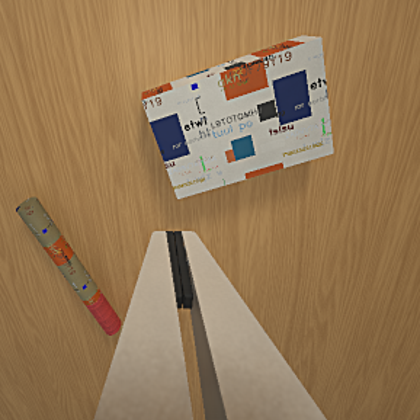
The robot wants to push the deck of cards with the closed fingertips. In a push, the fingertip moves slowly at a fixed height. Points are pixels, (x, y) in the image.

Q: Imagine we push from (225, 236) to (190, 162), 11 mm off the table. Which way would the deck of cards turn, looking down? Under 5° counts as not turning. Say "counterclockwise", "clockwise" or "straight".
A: clockwise

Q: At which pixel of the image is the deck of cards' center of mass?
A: (236, 122)
